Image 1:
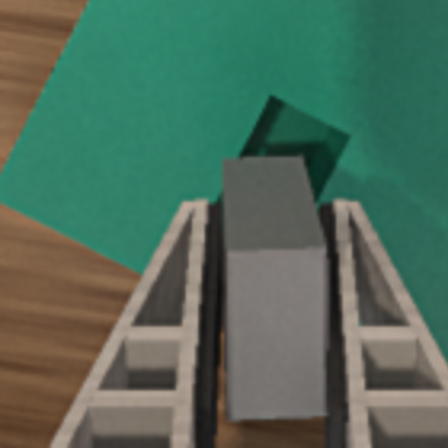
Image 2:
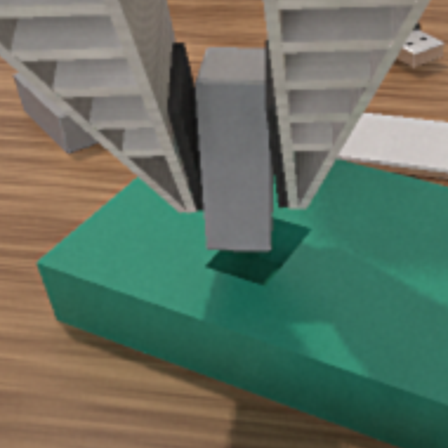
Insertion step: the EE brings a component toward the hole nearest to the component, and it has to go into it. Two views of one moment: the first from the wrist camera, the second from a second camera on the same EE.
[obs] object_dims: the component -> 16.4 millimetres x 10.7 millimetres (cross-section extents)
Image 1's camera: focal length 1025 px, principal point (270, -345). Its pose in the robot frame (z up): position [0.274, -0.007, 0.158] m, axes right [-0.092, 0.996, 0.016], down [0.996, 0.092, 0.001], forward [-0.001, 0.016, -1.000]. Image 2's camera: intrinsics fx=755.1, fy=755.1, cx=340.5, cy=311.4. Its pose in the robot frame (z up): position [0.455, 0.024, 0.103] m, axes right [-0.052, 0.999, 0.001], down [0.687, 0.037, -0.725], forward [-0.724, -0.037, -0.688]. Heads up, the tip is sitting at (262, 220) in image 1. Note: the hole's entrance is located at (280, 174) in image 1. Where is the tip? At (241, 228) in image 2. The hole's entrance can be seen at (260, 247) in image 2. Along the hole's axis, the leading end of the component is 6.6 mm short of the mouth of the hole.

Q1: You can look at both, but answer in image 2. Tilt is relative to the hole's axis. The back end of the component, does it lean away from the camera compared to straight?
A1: Yes
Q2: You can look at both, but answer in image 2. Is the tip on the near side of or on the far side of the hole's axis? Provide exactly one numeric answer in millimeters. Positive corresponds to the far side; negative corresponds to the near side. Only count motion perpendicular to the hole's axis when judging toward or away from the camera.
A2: -2.5
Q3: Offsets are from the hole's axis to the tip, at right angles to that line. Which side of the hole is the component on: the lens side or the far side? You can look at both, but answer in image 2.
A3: the lens side
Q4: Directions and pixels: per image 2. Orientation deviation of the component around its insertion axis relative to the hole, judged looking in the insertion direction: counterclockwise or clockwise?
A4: counterclockwise
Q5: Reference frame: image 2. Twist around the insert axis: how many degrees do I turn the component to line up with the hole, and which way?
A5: 27°, clockwise
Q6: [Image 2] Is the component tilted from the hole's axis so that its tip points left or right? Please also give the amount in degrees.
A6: Left, 4°
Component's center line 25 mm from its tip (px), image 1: (275, 315)
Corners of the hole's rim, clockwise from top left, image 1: (270, 94), (351, 135), (291, 253), (209, 212)
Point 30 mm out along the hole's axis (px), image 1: (287, 312)
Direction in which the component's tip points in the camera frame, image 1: [-0.06, 0.13, 0.99]
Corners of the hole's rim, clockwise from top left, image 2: (254, 212), (312, 228), (265, 286), (204, 266)
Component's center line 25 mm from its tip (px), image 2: (236, 89)
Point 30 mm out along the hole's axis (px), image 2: (246, 99)
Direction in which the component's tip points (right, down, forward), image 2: [-0.04, 0.81, 0.58]
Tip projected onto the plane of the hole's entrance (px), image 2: (245, 257)
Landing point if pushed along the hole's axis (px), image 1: (261, 194)
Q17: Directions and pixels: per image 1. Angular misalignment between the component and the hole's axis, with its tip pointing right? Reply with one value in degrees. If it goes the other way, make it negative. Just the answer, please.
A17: -3
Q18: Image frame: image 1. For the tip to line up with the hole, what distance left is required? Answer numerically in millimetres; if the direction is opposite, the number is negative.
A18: -2.7
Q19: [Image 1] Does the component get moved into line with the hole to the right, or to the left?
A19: right
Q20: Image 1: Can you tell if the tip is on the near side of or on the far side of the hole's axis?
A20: Far side
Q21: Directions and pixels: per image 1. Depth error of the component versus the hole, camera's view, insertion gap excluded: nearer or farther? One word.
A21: farther
